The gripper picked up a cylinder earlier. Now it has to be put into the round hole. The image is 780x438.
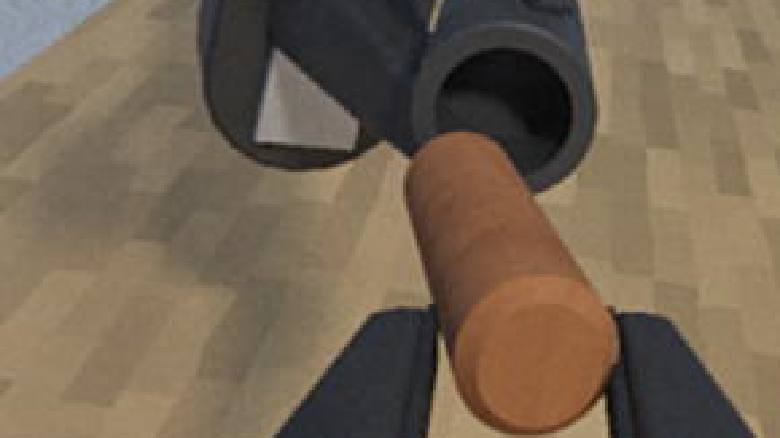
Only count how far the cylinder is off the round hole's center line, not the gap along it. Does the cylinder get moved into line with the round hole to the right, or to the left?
right

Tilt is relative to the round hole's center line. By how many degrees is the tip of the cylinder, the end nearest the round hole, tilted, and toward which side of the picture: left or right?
11° to the left

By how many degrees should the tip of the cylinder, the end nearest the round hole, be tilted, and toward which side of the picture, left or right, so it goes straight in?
11° to the right

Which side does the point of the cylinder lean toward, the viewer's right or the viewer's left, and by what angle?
The viewer's left, 11°

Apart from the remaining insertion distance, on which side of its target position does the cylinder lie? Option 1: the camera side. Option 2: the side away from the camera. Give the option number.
2

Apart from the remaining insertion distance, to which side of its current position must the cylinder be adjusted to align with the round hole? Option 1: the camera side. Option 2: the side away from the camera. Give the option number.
1

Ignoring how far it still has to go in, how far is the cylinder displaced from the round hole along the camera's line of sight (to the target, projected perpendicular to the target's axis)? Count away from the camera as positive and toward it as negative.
+8.6 mm

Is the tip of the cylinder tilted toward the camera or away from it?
away
